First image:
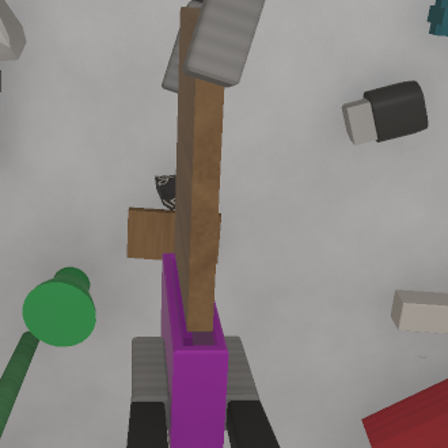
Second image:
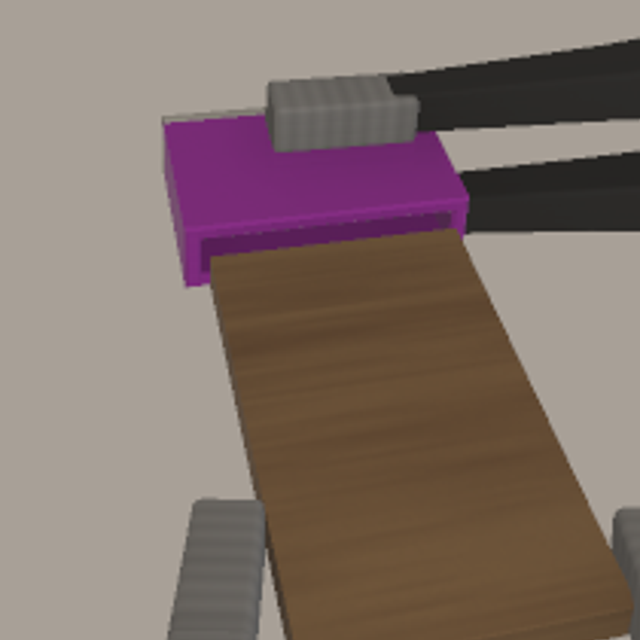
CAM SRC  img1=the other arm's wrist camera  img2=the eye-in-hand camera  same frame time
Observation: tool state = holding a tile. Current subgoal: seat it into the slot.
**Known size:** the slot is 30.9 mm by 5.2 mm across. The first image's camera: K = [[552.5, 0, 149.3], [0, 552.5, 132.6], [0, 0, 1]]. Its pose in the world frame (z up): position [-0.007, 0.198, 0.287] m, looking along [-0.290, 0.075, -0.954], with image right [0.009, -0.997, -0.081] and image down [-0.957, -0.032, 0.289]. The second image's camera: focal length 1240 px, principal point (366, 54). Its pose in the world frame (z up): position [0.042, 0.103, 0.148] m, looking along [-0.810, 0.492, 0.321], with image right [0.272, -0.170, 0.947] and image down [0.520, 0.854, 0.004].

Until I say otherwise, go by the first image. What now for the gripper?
It's lined up and straight, so slide it straight in.
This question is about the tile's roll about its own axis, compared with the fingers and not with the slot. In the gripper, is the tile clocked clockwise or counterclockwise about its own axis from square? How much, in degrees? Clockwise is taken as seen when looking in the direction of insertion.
Clockwise, 1°
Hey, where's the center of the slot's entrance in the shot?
(190, 294)
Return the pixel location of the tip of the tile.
(190, 285)
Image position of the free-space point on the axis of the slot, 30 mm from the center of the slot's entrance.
(195, 147)
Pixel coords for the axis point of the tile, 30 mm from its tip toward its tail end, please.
(196, 136)
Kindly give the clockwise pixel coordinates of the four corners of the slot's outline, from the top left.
(171, 256), (195, 256), (215, 343), (184, 344)
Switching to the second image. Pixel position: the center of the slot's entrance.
(329, 243)
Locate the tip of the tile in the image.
(334, 255)
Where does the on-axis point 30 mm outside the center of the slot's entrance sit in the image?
(394, 435)
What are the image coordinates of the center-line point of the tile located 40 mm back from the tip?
(431, 534)
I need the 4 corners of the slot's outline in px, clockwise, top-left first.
(201, 241), (453, 213), (448, 245), (201, 275)
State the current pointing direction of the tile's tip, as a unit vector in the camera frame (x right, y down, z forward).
[-0.25, -0.52, 0.82]
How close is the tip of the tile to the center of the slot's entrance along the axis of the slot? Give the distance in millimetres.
2.1 mm
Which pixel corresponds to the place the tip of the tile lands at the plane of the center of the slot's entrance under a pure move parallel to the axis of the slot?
(330, 243)
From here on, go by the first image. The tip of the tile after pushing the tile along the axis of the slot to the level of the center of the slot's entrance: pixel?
(190, 294)
